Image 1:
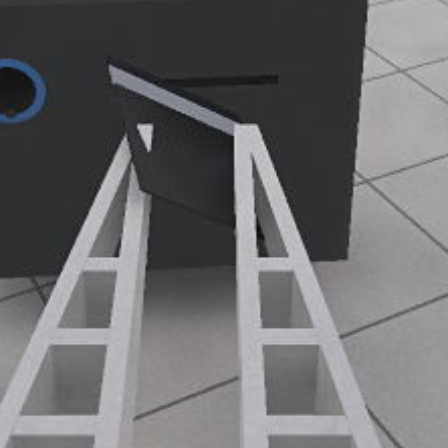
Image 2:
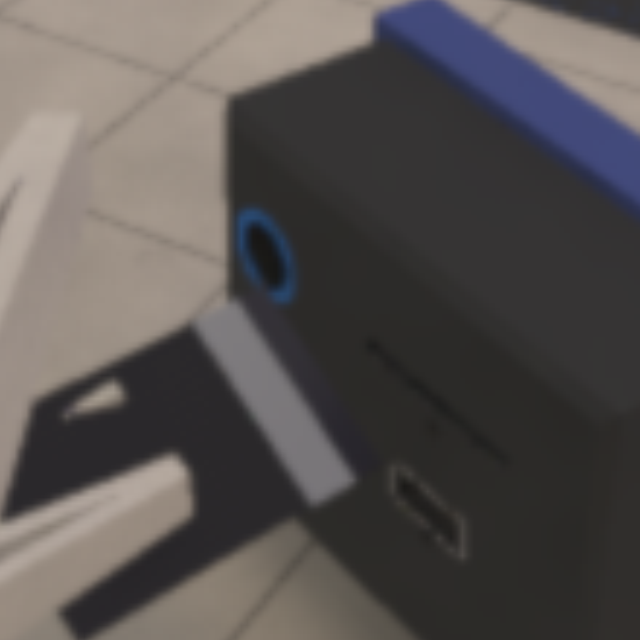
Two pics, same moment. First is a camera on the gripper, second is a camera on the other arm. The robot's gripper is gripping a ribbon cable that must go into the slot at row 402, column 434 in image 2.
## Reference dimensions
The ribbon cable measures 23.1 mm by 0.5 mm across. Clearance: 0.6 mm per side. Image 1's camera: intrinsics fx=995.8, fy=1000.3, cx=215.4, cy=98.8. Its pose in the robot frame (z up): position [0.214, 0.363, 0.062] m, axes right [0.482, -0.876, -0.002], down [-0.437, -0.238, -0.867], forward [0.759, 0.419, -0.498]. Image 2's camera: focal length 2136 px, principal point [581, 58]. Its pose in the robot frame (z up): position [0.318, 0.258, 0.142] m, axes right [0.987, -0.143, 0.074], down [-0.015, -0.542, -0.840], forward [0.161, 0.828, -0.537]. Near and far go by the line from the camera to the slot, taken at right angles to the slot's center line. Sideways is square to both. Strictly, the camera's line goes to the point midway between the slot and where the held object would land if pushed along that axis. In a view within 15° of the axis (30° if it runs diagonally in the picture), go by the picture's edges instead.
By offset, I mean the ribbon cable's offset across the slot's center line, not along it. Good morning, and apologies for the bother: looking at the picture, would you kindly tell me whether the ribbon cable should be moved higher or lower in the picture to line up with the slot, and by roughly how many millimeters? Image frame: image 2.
Lower, by 8.1 mm
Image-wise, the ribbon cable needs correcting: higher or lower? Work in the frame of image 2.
Lower
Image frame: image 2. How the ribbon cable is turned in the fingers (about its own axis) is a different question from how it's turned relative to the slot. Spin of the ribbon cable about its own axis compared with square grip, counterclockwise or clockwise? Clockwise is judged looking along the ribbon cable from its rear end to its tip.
clockwise
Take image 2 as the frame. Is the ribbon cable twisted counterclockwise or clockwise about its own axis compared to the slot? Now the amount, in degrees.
31° clockwise
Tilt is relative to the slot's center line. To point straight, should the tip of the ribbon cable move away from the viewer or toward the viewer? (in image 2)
toward
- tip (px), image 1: [173, 86]
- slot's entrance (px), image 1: [205, 83]
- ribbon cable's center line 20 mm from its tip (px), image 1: [196, 147]
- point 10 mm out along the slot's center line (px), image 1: [210, 114]
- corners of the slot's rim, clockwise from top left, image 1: [131, 81], [279, 75], [278, 84], [132, 90]
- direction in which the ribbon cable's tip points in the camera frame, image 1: [-0.20, -0.42, 0.88]
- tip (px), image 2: [322, 374]
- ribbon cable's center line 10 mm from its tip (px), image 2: [251, 413]
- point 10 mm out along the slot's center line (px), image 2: [361, 440]
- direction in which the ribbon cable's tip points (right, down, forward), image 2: [0.66, -0.30, 0.69]
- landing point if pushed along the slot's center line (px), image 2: [404, 334]
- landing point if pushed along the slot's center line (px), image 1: [170, 53]
